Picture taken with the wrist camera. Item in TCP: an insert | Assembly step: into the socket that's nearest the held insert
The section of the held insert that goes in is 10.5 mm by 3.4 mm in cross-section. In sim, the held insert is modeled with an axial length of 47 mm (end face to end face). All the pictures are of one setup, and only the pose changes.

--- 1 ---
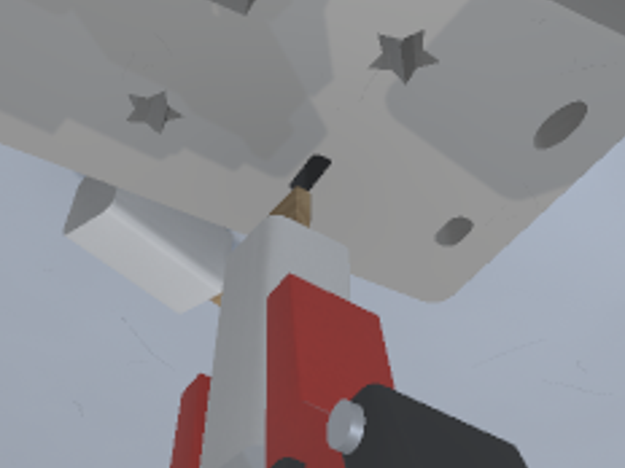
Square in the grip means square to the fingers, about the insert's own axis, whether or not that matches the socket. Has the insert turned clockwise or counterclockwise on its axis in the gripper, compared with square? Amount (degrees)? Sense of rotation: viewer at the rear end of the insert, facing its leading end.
0°
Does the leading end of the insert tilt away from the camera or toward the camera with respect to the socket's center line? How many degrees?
0°
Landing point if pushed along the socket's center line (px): (291,171)
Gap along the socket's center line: 8 mm

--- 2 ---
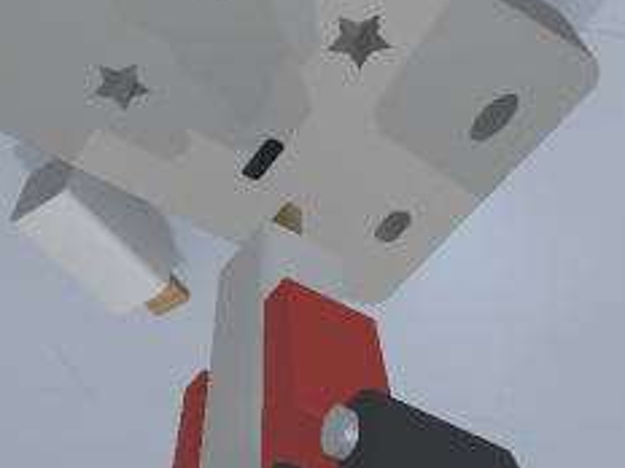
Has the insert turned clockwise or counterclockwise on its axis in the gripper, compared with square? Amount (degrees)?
0°
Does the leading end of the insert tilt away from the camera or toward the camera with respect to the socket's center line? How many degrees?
0°
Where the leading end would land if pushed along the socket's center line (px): (279,166)
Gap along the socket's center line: 16 mm
